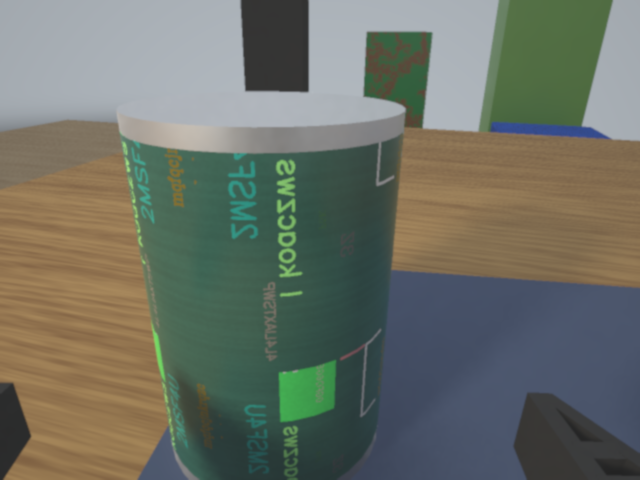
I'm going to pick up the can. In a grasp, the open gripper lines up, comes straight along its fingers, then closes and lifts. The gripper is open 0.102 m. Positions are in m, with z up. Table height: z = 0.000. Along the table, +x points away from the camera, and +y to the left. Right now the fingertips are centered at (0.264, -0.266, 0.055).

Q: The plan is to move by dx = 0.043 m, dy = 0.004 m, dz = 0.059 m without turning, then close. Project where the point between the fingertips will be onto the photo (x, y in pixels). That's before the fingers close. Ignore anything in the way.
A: (264, 93)

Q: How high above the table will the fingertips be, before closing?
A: 0.114 m

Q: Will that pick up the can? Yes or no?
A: Yes
